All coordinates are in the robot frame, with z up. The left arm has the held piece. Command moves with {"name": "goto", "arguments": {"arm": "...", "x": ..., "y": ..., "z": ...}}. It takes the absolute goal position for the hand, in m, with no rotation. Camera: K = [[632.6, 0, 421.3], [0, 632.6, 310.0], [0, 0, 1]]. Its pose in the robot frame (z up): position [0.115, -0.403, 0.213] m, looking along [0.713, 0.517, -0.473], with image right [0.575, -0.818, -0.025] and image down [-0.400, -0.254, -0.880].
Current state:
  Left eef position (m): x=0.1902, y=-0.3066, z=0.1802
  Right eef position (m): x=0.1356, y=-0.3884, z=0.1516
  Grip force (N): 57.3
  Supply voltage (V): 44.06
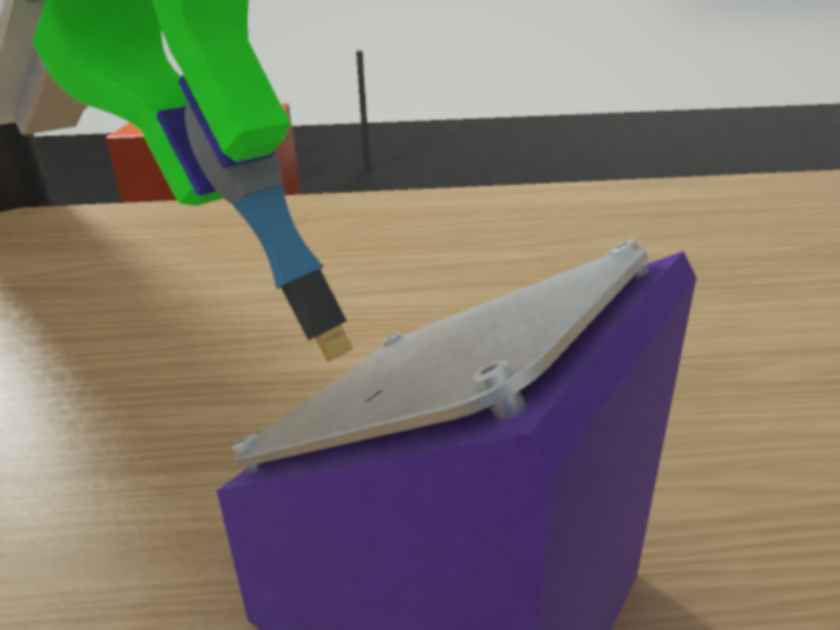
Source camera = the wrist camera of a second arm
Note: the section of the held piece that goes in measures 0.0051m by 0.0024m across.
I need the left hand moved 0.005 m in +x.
{"name": "goto", "arguments": {"arm": "left", "x": 0.1952, "y": -0.3066, "z": 0.1802}}

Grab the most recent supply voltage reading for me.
44.06 V
